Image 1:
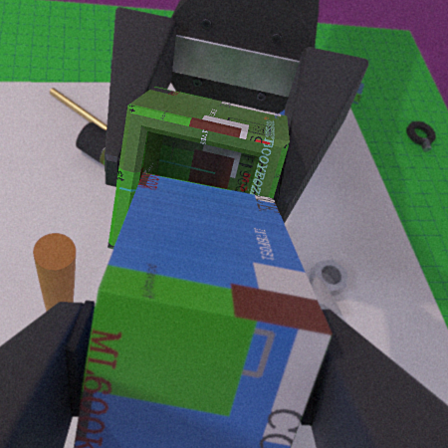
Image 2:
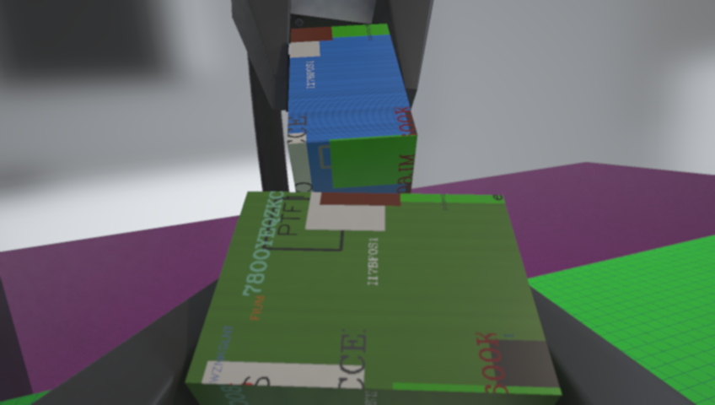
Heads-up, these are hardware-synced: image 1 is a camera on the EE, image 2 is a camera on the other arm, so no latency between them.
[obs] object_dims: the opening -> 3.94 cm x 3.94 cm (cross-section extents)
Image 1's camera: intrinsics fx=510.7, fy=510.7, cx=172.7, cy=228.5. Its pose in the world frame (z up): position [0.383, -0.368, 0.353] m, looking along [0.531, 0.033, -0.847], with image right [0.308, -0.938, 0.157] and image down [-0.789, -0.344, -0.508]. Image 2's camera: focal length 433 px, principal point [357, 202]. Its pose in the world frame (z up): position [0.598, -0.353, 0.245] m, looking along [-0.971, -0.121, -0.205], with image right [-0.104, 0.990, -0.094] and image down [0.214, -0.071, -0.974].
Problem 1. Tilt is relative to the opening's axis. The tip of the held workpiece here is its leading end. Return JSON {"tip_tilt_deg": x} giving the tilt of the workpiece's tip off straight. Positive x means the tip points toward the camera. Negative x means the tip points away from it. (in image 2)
{"tip_tilt_deg": -4}
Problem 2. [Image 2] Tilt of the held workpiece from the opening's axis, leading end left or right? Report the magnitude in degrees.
Right, 7 deg
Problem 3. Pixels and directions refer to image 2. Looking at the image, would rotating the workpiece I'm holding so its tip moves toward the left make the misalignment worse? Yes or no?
No
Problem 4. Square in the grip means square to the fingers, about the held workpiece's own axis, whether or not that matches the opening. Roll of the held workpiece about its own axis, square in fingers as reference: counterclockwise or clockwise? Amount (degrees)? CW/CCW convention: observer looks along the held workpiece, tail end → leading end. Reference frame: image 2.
Clockwise, 11 deg
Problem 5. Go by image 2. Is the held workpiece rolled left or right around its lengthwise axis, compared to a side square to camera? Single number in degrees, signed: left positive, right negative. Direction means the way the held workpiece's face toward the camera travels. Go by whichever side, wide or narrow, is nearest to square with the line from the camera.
-3
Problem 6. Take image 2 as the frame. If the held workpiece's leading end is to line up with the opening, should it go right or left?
Right
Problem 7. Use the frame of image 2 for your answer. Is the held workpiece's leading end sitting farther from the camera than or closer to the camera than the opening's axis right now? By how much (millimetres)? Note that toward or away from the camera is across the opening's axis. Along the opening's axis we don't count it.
Farther, 2 mm
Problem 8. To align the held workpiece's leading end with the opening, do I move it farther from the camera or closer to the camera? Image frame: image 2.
Closer
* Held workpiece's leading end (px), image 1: [194, 245]
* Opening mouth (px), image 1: [190, 198]
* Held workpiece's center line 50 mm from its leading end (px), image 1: [192, 340]
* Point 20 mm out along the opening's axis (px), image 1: [181, 220]
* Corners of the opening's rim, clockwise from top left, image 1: [146, 132], [259, 158], [232, 259], [129, 234]
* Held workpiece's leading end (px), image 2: [354, 185]
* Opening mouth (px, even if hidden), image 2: [372, 262]
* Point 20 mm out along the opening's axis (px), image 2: [373, 209]
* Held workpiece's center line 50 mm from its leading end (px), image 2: [344, 95]
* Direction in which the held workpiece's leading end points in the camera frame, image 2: [0.08, 0.74, -0.67]
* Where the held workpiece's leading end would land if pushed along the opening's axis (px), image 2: [348, 265]
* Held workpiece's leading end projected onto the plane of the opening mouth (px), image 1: [207, 206]
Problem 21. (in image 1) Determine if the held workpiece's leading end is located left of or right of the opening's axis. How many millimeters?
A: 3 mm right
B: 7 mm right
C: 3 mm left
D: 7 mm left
B
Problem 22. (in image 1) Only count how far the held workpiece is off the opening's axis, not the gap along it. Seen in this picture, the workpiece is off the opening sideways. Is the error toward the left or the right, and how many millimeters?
Toward the right, 7 mm
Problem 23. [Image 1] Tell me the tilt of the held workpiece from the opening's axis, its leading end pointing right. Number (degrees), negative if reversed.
-6
